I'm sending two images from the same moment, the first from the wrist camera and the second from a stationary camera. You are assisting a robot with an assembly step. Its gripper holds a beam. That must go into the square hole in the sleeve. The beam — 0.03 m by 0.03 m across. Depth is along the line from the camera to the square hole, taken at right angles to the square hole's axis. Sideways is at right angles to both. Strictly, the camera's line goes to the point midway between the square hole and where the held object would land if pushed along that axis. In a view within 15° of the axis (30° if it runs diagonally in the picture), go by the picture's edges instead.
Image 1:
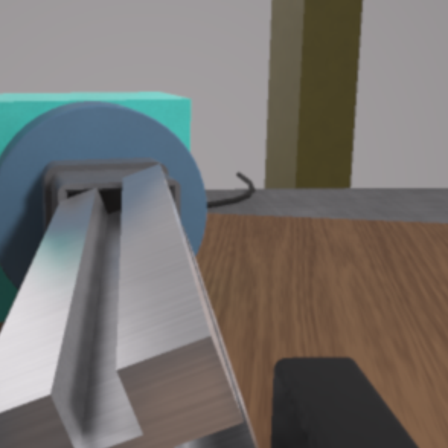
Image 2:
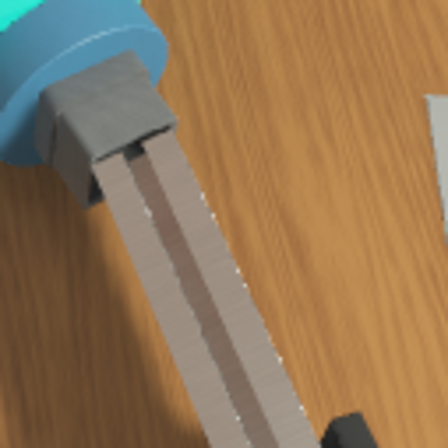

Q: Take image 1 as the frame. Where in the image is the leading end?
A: [128, 231]
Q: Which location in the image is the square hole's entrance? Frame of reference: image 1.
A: [120, 242]
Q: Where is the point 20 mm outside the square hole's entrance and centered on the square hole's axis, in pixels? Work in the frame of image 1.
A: [135, 262]
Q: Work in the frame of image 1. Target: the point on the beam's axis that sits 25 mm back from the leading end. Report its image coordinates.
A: [129, 256]
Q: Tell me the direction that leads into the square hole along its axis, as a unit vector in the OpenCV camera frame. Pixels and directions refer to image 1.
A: [-0.22, -0.21, 0.95]
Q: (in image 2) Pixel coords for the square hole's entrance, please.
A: [130, 165]
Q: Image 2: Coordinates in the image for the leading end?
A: [141, 165]
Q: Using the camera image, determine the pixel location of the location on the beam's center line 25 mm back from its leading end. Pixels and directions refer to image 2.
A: [168, 225]
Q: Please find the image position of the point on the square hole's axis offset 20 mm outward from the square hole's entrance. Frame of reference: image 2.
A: [161, 208]
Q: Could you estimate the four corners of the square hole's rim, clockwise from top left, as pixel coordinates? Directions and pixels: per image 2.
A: [97, 159], [172, 124], [161, 170], [89, 205]
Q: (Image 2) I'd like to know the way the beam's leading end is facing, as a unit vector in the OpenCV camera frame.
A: [-0.31, -0.75, 0.58]
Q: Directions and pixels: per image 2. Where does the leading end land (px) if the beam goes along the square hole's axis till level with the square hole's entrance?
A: [135, 156]
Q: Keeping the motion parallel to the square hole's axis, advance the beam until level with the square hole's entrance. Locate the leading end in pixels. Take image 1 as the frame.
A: [126, 227]
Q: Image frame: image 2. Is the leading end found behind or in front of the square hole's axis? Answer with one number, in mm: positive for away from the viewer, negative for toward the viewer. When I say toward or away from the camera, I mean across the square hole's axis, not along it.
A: -3.3
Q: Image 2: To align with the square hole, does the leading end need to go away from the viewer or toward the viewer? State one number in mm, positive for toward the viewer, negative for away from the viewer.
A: -3.3
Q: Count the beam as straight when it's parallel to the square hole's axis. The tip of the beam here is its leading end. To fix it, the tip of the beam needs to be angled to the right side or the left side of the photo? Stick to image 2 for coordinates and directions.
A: It needs to be angled to the left side.
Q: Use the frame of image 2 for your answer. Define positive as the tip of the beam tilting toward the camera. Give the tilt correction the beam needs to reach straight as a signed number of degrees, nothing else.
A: 5
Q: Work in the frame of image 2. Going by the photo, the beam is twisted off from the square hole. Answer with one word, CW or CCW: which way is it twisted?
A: CCW
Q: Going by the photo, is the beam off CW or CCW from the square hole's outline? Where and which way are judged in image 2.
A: It's off 21° CCW.
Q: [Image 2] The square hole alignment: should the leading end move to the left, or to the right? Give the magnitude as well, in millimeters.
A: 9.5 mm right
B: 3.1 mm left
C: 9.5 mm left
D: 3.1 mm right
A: B
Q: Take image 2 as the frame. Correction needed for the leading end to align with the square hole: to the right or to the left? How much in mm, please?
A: 3.1 mm left
